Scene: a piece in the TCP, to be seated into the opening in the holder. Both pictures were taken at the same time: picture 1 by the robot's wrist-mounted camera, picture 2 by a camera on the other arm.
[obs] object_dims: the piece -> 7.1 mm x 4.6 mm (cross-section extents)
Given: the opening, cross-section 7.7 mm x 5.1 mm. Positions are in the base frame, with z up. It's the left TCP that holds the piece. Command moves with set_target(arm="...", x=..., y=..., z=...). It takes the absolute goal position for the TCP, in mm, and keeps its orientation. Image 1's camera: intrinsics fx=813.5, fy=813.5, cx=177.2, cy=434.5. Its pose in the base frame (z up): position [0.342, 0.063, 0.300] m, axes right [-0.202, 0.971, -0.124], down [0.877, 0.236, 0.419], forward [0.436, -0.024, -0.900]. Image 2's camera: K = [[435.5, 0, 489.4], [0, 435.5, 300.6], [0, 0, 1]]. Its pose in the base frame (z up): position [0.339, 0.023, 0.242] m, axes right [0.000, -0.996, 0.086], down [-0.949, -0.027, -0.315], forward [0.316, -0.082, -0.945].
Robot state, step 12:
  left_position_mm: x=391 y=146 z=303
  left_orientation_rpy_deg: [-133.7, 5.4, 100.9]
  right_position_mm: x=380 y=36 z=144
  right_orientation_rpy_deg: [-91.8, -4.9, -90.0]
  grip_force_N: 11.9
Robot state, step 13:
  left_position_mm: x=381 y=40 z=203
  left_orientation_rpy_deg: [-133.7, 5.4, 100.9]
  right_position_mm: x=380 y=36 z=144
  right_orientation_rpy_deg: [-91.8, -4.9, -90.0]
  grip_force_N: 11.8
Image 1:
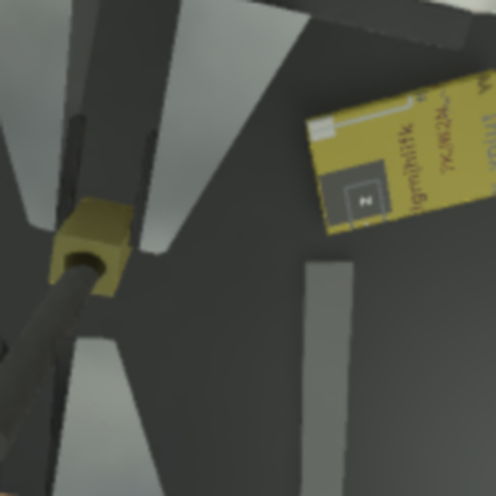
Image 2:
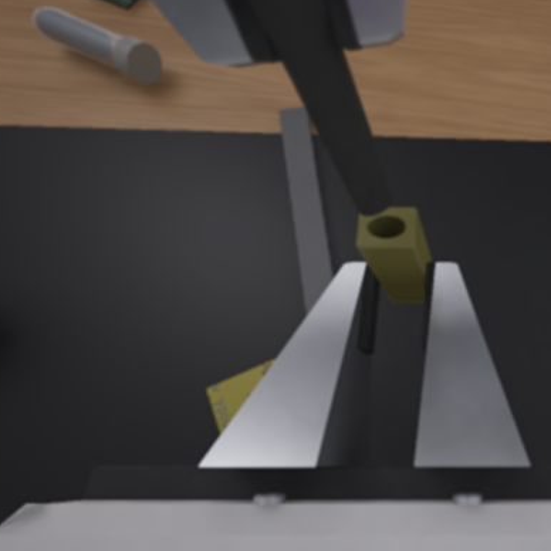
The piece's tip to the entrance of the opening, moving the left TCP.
set_target(arm="left", x=381, y=39, z=195)
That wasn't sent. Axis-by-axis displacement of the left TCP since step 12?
x=-10 y=-106 z=-100
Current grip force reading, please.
11.8 N
